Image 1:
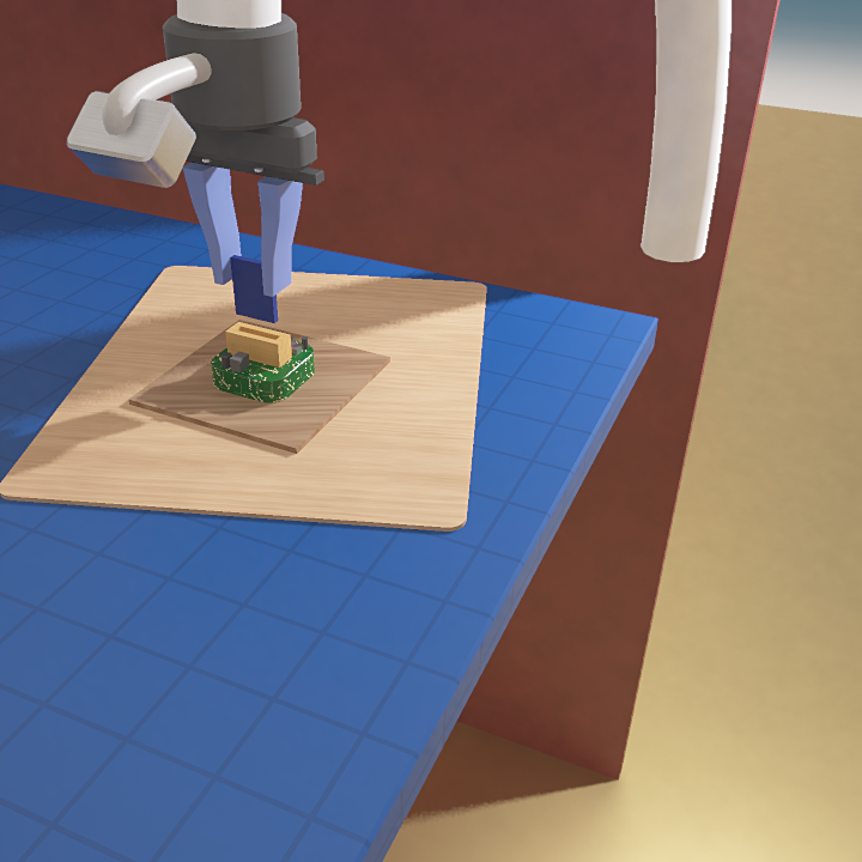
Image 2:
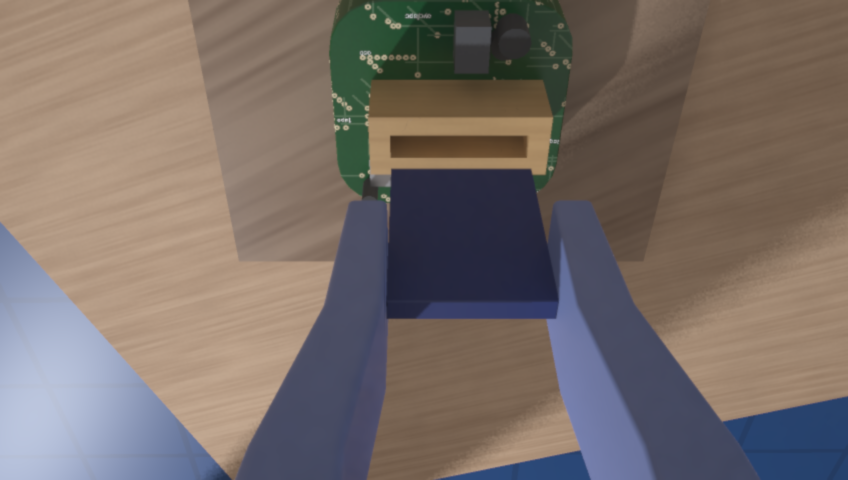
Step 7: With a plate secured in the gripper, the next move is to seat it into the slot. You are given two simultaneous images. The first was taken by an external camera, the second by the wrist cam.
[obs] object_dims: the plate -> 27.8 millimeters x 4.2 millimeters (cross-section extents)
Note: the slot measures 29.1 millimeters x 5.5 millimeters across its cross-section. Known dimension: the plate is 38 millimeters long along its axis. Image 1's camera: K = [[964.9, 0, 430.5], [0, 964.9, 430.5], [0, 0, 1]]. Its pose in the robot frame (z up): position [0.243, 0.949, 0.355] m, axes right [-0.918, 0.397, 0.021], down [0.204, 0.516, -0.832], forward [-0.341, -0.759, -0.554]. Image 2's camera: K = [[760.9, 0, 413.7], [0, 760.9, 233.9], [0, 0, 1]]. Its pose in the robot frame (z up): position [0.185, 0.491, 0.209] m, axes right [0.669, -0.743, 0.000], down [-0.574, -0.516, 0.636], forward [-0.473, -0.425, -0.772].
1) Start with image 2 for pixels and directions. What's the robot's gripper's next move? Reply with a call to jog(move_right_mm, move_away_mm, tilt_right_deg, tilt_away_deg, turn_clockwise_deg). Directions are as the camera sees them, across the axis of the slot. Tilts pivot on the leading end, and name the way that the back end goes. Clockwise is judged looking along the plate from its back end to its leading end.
jog(0.2, -0.2, 0, 0, 0)
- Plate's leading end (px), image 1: (256, 317)
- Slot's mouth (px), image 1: (257, 333)
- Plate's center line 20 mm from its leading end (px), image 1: (254, 287)
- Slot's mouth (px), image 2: (459, 146)
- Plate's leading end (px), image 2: (460, 176)
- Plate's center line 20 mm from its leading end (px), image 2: (466, 240)
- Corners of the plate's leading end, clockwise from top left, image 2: (391, 167), (531, 167), (529, 184), (391, 185)
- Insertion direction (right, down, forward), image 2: [0.00, -0.64, 0.77]
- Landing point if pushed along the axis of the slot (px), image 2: (458, 147)
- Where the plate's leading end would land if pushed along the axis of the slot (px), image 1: (258, 332)
